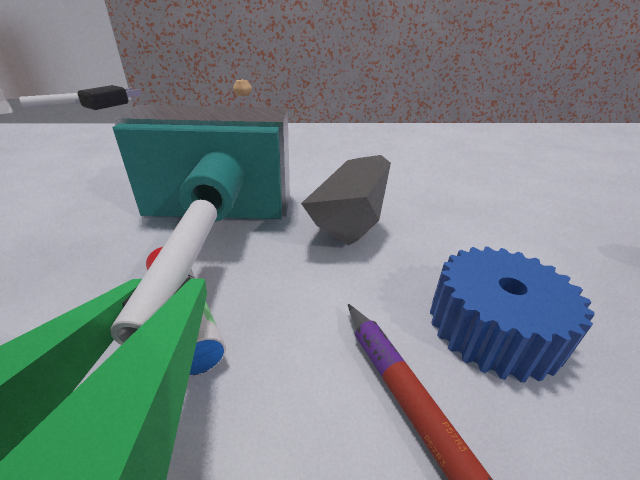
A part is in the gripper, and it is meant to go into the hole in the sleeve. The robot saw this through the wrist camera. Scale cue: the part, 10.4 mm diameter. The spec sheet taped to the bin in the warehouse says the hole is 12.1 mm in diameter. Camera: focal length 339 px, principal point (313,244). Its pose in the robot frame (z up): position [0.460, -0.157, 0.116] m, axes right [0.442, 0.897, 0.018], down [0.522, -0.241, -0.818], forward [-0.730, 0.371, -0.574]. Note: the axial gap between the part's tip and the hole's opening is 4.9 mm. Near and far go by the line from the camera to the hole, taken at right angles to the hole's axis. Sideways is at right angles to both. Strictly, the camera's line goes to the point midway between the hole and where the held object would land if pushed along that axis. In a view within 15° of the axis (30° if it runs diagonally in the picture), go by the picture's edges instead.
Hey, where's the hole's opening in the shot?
(205,200)

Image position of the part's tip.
(203,211)

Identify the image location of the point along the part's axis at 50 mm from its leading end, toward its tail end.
(149,306)

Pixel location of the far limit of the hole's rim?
(199,211)

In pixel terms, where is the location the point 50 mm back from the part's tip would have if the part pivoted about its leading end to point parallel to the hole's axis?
(149,306)

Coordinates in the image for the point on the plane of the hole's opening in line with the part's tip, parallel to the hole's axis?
(206,205)

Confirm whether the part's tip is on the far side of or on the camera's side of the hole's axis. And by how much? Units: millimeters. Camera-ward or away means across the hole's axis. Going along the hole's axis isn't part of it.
Far side, 2.0 mm

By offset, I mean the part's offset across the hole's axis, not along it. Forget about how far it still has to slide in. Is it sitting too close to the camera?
No

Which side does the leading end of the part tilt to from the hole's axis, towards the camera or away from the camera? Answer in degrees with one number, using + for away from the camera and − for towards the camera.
0

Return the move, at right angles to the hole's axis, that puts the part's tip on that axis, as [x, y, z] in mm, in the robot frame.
[0.0, 0.0, 2.5]

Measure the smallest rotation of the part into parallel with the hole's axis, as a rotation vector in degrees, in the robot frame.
[0, 0, 0]

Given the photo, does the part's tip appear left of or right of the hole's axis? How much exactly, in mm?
Right, 1.4 mm

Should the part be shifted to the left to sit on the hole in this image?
Yes

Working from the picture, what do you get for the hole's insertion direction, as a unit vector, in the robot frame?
[-0.89, 0.46, 0.00]

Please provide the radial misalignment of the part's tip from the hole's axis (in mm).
2.5 mm
